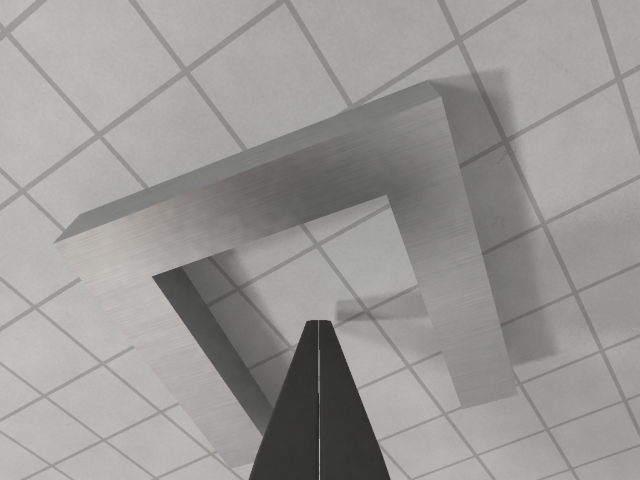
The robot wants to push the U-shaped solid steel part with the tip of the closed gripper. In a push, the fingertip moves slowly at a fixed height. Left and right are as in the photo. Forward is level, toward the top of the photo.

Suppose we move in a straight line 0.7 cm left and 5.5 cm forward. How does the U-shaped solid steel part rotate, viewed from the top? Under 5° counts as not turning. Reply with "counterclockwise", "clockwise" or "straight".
straight

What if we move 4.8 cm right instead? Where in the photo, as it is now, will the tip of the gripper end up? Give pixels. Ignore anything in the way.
(476, 328)

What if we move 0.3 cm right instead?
(329, 328)
